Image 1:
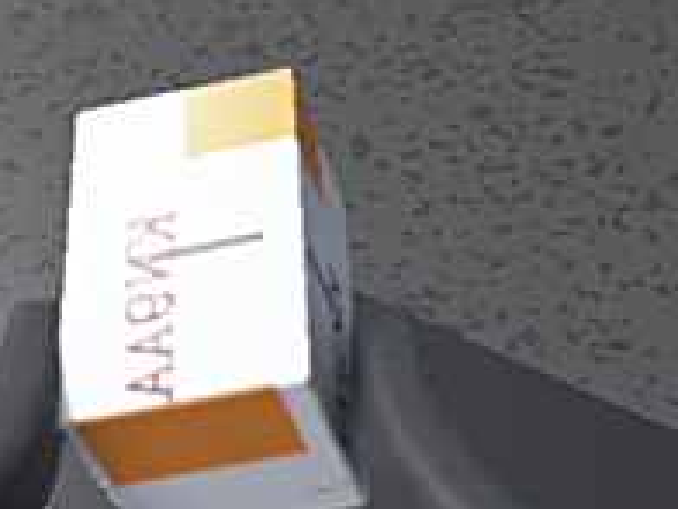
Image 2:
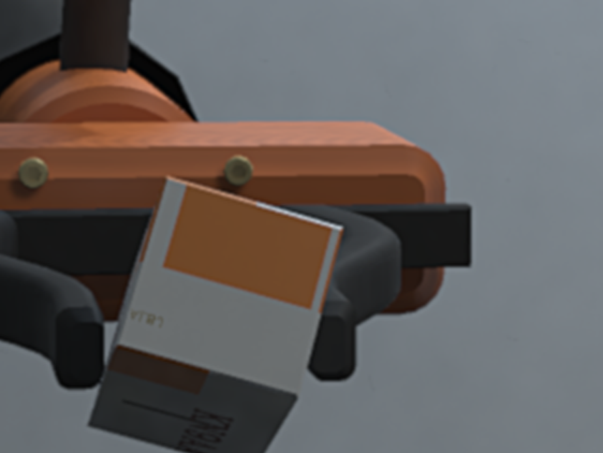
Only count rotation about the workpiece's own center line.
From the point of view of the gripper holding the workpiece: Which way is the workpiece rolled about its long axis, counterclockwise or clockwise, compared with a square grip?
Counterclockwise
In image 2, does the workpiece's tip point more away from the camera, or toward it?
Toward
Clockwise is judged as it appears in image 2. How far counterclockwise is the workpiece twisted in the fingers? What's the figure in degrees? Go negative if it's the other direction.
-18
